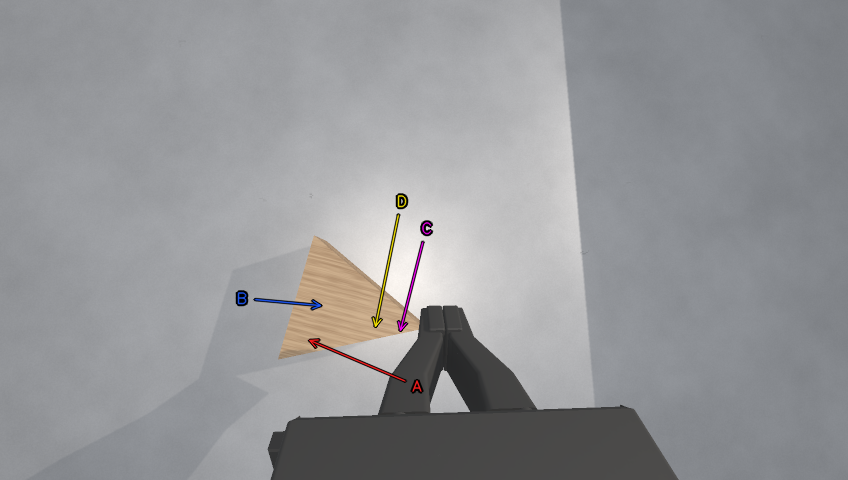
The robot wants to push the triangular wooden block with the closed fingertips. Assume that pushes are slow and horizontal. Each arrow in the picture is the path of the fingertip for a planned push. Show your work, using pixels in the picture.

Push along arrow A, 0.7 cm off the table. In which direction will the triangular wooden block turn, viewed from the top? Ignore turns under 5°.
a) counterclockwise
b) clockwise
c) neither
Center of mass: (344, 304)
Path: (405, 381) to (309, 340)
Looking along the push, its line passes 2.6 cm left of the center of mass.
Pushing on the left turns it clockwise.
Answer: b
